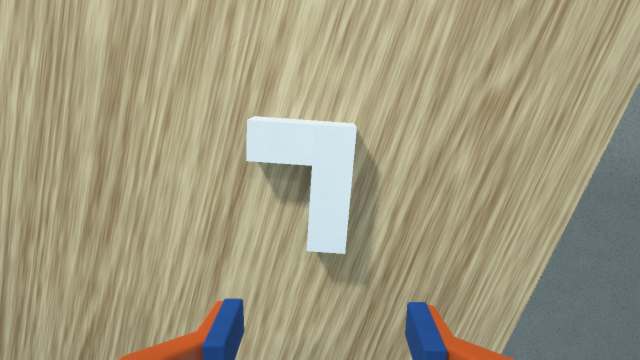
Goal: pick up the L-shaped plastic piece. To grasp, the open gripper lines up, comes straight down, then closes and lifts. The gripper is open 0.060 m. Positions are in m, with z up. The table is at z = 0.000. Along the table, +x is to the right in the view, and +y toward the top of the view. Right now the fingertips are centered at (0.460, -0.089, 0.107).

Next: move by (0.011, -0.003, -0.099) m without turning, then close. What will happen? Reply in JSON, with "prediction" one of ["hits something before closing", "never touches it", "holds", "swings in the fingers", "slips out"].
{"prediction": "holds"}

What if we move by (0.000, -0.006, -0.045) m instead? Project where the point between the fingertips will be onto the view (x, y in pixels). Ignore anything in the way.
(325, 271)

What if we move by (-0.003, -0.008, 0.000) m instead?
(317, 335)

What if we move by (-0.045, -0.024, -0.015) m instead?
(220, 342)

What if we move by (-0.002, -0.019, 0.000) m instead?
(319, 359)

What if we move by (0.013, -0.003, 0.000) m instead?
(358, 325)

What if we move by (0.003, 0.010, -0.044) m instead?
(331, 241)

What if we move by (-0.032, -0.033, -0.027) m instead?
(255, 343)

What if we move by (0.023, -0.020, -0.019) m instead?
(378, 331)
